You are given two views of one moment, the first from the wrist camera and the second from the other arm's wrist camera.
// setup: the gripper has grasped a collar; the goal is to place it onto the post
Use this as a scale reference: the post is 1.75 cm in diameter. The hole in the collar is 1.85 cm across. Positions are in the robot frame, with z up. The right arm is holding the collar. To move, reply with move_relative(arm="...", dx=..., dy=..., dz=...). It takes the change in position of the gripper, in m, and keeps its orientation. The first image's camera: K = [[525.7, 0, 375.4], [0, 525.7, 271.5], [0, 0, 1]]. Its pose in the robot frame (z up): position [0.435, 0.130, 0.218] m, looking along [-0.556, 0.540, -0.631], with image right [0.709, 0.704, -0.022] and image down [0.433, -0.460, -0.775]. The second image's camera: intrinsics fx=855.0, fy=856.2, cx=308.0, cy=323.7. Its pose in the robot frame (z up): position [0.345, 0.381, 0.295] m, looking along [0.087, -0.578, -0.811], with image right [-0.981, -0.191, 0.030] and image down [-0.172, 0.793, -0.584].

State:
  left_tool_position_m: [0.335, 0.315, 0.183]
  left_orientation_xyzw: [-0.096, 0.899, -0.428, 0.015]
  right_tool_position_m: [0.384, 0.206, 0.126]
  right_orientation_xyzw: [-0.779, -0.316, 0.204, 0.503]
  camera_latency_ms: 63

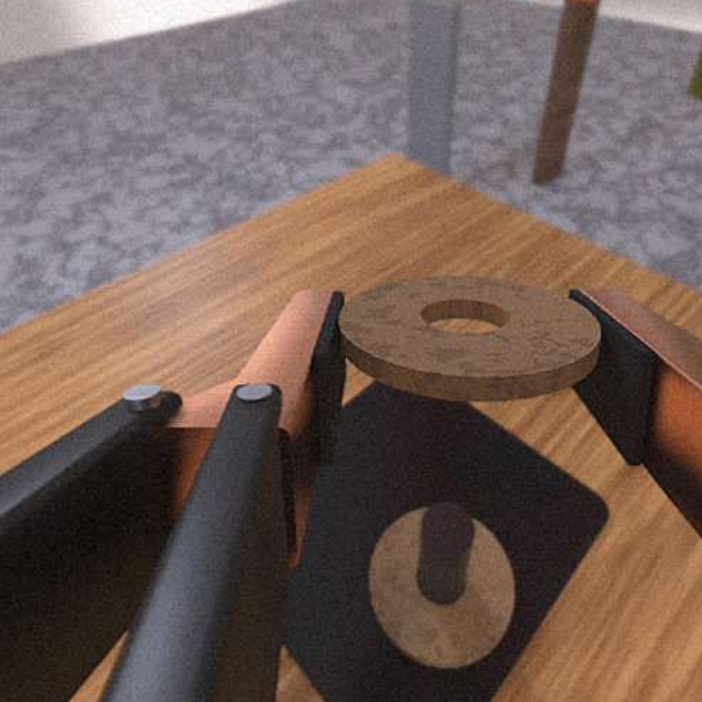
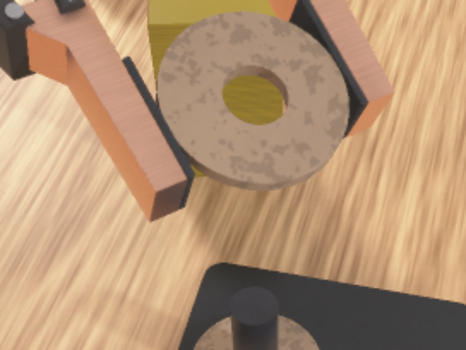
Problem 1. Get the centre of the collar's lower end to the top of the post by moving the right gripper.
move_relative(arm="right", dx=0.001, dy=0.003, dz=-0.090)
